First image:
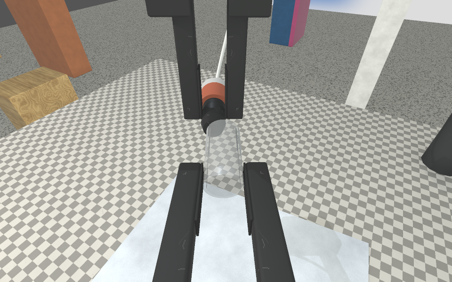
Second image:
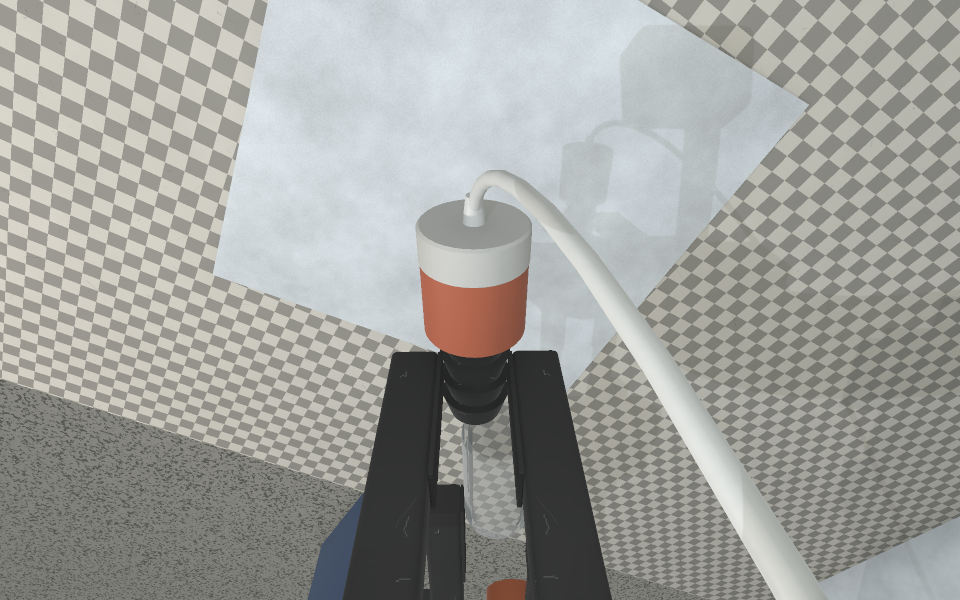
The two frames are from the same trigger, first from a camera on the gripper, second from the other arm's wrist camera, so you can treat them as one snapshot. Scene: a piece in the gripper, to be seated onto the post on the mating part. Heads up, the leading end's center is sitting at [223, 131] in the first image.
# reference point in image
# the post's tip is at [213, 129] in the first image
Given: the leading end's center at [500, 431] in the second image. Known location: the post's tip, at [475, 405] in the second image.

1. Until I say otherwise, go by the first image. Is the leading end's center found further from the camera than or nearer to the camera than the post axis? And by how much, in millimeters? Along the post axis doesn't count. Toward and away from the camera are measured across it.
Nearer, 3.3 mm
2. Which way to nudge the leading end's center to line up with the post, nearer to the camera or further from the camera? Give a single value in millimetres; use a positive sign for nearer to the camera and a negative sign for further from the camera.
-3.3
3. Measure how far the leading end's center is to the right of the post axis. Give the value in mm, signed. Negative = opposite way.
6.6
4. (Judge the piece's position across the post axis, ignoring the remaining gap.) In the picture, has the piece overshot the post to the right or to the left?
It has overshot to the right.
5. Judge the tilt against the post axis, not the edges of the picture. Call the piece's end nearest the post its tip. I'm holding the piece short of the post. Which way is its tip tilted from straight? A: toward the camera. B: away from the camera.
A
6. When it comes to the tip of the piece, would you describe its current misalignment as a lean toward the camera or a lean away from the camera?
Toward
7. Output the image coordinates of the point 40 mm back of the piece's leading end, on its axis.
[223, 184]
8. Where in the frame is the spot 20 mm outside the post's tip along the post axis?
[212, 148]
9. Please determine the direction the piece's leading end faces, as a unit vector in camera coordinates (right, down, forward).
[-0.02, -0.70, 0.72]
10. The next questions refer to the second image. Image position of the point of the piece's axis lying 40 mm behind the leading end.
[497, 503]
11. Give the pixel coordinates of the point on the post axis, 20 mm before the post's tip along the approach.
[475, 453]
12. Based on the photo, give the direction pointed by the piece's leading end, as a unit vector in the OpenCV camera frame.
[0.00, -0.76, -0.65]
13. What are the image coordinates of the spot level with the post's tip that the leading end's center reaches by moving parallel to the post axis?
[500, 413]
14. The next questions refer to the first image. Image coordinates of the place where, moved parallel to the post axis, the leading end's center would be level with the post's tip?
[223, 125]
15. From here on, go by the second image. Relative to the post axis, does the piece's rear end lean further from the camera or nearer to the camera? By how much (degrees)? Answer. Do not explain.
Further, 6°
